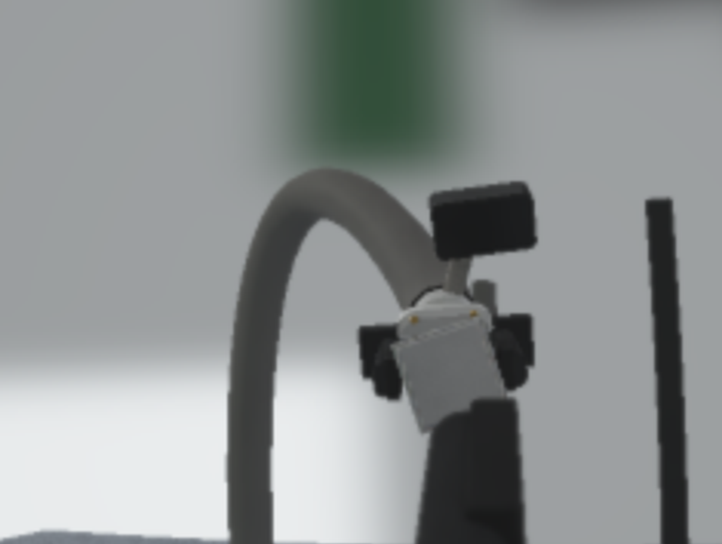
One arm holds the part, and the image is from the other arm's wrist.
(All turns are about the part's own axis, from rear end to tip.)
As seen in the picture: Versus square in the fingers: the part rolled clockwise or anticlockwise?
anticlockwise
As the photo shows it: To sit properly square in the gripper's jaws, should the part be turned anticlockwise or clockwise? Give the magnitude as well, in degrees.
clockwise, 14 degrees
